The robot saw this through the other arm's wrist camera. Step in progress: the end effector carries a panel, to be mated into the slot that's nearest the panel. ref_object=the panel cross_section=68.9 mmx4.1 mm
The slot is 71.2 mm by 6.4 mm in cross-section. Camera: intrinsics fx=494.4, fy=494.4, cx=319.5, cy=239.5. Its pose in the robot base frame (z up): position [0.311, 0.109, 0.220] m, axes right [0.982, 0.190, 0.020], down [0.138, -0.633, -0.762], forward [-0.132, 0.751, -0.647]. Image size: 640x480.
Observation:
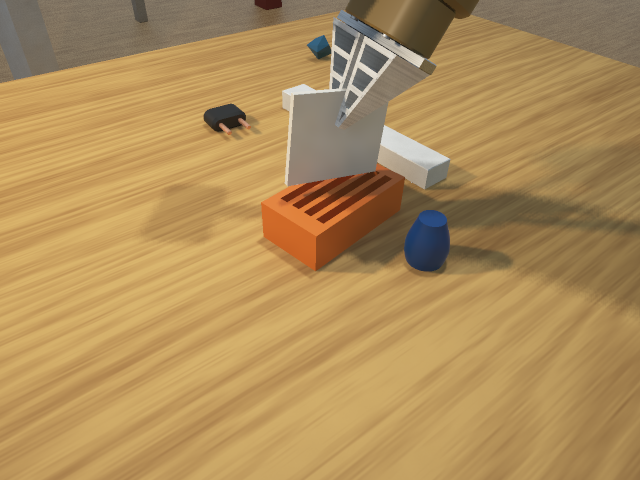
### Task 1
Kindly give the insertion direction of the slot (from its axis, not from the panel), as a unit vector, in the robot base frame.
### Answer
[0.00, 0.00, -1.00]

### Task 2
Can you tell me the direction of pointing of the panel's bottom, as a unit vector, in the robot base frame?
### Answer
[-0.07, -0.09, -0.99]

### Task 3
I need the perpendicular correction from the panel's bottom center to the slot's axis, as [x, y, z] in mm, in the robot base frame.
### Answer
[0.7, -1.5, 0.0]

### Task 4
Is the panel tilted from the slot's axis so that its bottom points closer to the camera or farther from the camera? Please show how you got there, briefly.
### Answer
Bottom at x=331, y=177
50 mm back along its center line: x=341, y=106
If it were straight, that would be at x=334, y=108
The difference has a component of 3.0 px farther from the camera
At about 0.72 px/mm, that's 3.0 / 0.72 = 4.2 mm
Its back end leans asin(4.2 / 50) = 5° that way, so its bottom points closer to the camera
Answer: closer

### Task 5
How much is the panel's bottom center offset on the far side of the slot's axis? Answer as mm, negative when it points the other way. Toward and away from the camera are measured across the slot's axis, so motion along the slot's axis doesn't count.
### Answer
1.6

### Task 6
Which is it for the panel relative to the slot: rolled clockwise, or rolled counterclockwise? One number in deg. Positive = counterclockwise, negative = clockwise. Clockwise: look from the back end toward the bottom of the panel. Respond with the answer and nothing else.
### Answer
-19

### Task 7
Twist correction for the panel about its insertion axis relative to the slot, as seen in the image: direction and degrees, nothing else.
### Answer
counterclockwise 19°

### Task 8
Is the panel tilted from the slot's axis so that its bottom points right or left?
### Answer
left

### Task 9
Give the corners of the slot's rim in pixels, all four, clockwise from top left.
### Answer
x=291, y=205, x=361, y=163, x=368, y=167, x=298, y=209

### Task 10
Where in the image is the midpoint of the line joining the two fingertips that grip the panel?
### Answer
x=335, y=123

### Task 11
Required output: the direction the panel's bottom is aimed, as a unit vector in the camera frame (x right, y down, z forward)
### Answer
[-0.10, 0.81, 0.58]

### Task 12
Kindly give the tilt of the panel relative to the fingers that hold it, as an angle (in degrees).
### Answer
25

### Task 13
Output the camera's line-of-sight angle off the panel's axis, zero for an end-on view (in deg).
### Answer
62

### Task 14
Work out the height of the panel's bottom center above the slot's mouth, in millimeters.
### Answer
5.2

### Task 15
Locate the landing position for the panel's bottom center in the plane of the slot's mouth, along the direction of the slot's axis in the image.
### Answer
x=331, y=183

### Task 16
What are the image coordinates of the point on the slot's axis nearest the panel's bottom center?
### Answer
x=332, y=178
